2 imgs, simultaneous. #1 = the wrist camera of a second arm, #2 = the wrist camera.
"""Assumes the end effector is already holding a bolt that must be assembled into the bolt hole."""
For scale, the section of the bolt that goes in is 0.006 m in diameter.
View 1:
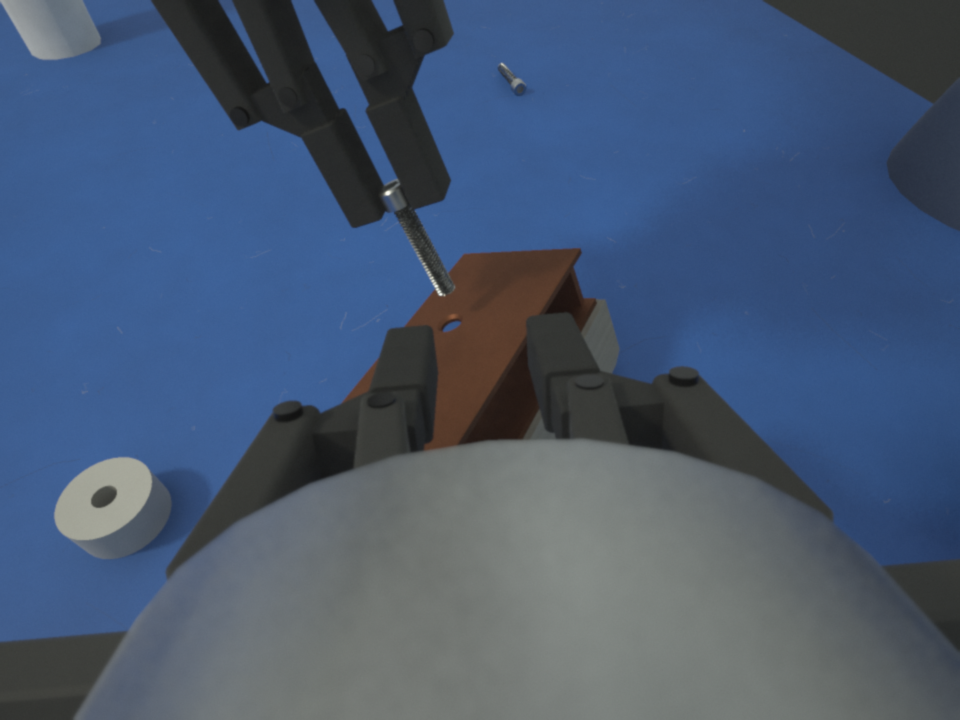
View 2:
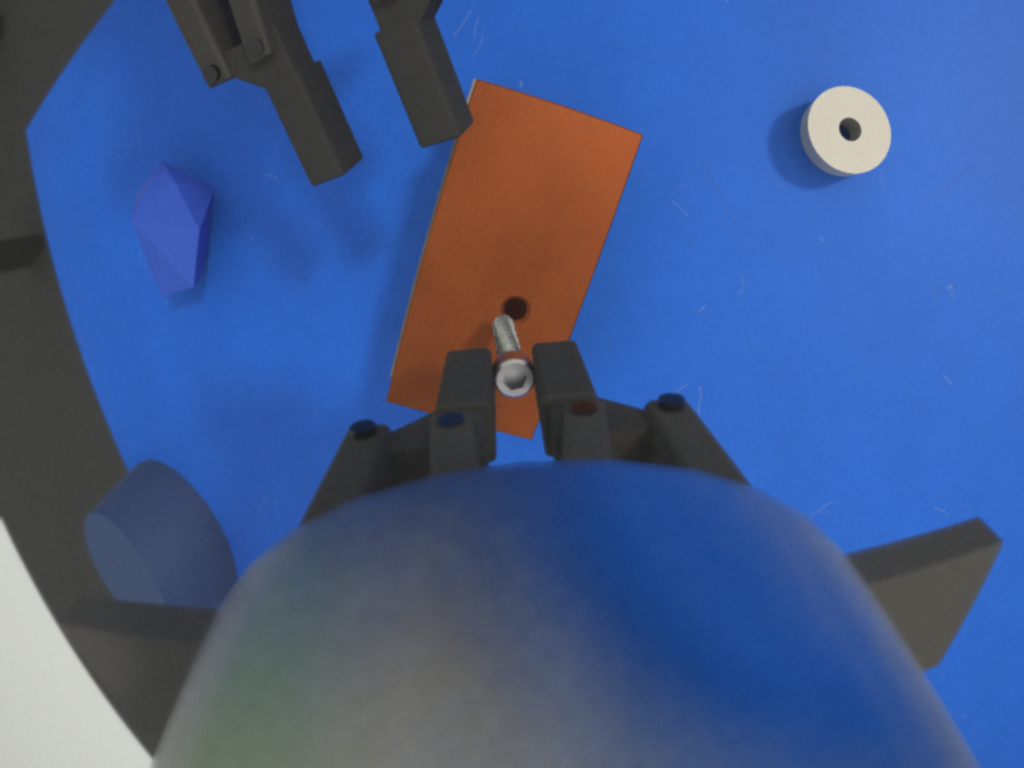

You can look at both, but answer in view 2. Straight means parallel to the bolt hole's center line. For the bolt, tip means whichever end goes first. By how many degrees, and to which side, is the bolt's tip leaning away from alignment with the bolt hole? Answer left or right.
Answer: 3 degrees, left
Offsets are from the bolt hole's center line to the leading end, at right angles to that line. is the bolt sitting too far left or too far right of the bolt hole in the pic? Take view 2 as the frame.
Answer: too far left
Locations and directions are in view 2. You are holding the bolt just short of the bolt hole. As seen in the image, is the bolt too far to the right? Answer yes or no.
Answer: No
